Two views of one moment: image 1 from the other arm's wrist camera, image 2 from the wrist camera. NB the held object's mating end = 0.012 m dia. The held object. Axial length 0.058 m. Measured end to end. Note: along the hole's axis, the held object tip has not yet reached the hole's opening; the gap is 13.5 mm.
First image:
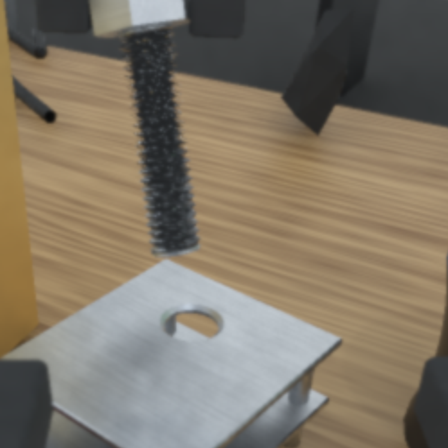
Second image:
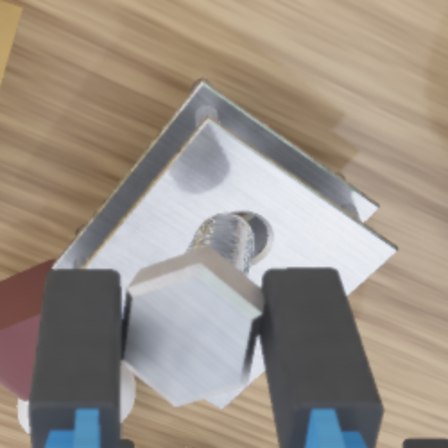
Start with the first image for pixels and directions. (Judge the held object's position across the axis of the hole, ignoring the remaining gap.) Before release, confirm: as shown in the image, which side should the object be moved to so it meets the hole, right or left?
Right

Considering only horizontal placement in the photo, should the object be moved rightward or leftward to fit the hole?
It should be moved rightward.

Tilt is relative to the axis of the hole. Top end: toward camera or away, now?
away

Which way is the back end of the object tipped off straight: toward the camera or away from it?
The back end is tipped away from the camera.

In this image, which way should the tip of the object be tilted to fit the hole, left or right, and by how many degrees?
Left, 10 degrees

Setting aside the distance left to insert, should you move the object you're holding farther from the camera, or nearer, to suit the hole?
Nearer

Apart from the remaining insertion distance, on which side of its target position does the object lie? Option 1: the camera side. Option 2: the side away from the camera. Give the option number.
2
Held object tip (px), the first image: (176, 251)
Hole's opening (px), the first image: (191, 322)
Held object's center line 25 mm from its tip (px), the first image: (160, 136)
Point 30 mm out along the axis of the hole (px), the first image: (198, 202)
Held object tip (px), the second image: (224, 241)
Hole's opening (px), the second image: (239, 240)
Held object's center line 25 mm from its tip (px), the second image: (211, 275)
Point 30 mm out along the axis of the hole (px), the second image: (254, 327)
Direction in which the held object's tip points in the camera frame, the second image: [0.24, -0.33, 0.91]
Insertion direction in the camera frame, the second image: [0.04, -0.63, 0.78]
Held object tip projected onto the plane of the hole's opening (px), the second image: (219, 206)
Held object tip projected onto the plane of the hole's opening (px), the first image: (174, 300)
